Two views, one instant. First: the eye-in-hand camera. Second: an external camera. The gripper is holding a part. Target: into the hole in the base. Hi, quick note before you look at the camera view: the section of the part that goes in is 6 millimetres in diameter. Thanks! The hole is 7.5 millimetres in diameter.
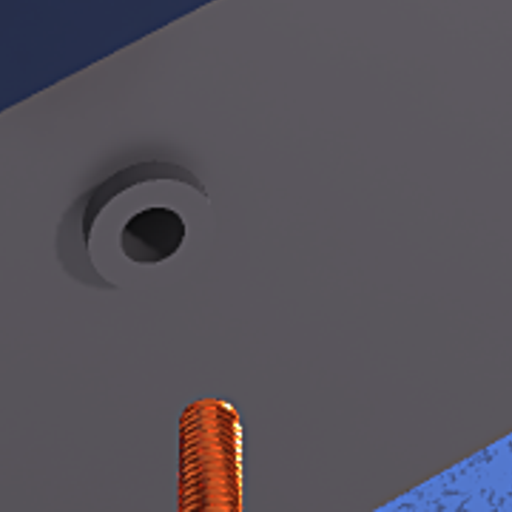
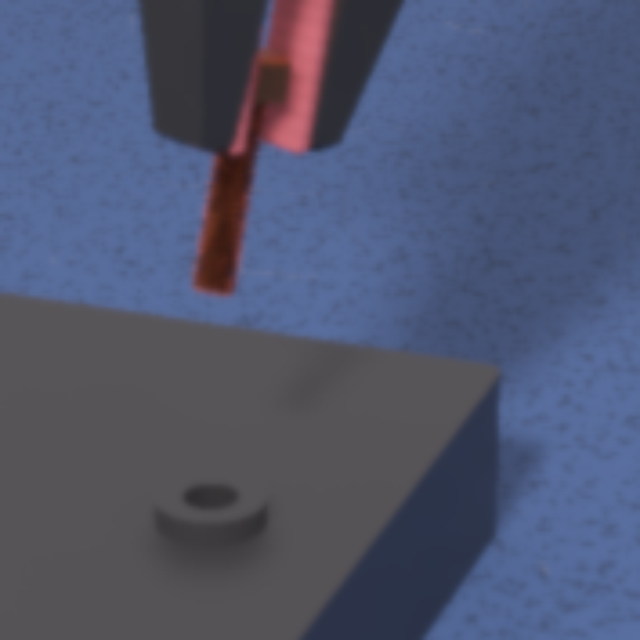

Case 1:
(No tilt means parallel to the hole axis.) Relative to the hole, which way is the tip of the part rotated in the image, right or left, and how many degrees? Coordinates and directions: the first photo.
Right, 14 degrees
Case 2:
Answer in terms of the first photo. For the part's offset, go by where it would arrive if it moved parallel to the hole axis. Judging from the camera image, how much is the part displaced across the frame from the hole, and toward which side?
1 mm toward the left
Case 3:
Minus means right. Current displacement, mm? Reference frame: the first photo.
1 mm
